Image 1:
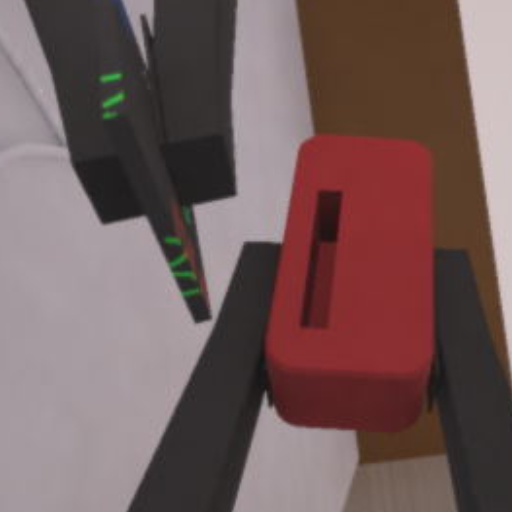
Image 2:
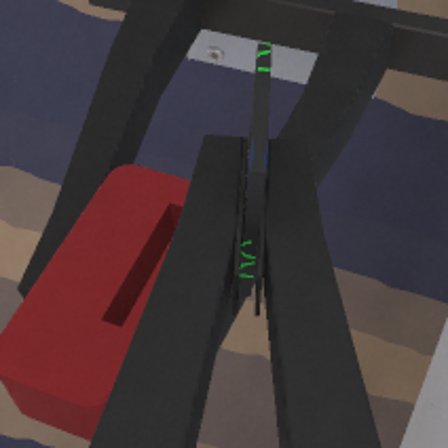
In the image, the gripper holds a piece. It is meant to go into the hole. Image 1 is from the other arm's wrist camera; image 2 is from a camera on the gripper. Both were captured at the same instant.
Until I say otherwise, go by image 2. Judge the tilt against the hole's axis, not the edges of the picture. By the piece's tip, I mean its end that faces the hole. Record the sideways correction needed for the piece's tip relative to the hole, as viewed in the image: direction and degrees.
Right, 5°
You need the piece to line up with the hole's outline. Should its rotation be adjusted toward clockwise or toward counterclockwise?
It should be adjusted toward clockwise.
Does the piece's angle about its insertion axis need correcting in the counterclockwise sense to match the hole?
No.
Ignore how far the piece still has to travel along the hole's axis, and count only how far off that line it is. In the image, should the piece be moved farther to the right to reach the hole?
No
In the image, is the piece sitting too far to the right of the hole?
Yes
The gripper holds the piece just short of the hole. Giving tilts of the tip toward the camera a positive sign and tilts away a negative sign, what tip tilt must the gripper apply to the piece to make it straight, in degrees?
+2°
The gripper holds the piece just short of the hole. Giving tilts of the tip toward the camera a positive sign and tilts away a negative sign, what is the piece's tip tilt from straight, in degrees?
-2°
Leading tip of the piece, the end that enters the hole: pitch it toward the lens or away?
Toward the lens
